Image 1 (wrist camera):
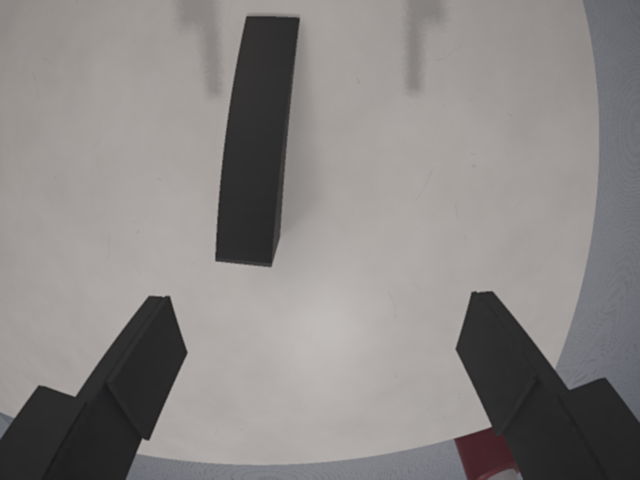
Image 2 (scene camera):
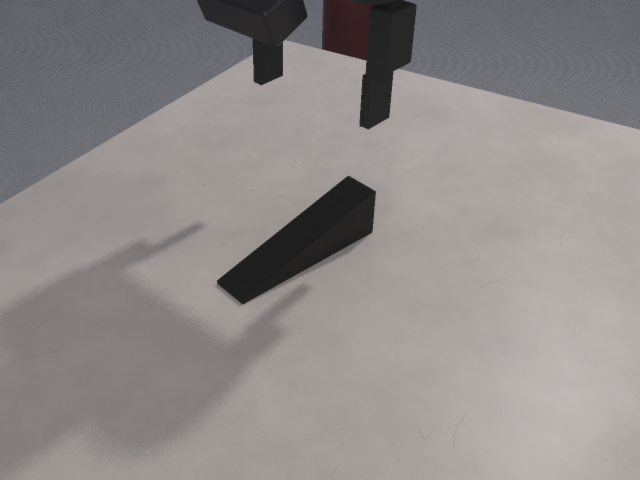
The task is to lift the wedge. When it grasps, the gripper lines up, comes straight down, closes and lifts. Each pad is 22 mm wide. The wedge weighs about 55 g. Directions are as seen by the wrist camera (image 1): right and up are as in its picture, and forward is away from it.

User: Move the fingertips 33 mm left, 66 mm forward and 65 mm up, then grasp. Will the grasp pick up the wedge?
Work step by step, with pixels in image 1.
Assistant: Open fingertips: [178, 167] and [340, 160]
Their height above the table: 3 mm
Way in: clear.
The fingers overlap it by 25 mm from their tips.
Width at the pads: 28 mm
Once gripped, the pads press on it head-on.
Weight: about 55 g
Center of mass: [255, 163], 1 mm horizontally from the middle of where it's gripped
The pads can hold that.
Answer: Yes.

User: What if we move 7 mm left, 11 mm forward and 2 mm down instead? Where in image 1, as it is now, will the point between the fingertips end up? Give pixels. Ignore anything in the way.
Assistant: [299, 326]

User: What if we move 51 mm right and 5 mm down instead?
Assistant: [482, 336]

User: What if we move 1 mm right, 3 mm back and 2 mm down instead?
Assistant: [323, 339]

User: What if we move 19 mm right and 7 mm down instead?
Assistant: [386, 351]

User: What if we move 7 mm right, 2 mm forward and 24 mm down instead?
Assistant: [344, 400]

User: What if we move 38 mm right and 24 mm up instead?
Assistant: [449, 244]

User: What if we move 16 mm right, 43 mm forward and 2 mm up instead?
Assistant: [359, 296]

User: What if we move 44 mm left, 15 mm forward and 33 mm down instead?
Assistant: [202, 394]
